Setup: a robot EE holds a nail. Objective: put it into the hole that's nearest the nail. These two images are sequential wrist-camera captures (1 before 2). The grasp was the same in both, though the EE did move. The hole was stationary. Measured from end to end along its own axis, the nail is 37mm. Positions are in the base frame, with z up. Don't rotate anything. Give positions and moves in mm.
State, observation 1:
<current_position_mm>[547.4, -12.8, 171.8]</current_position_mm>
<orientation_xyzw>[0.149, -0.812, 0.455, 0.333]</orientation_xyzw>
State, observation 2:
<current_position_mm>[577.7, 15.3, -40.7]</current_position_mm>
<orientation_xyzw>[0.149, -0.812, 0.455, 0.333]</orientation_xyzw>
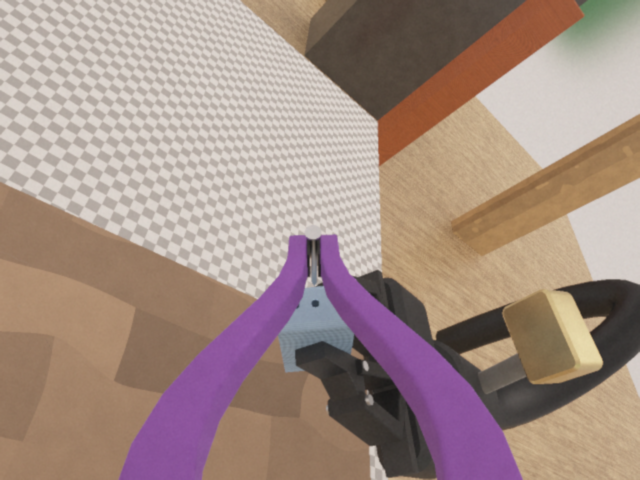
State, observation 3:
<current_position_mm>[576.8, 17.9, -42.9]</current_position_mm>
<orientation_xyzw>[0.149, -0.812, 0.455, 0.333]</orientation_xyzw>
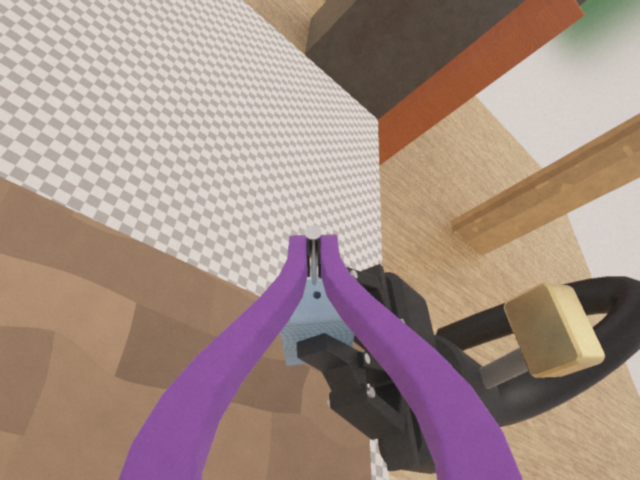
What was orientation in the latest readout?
[0.149, -0.812, 0.455, 0.333]
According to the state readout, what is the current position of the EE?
[576.8, 17.9, -42.9]
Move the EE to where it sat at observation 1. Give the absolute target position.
[547.4, -12.8, 171.8]
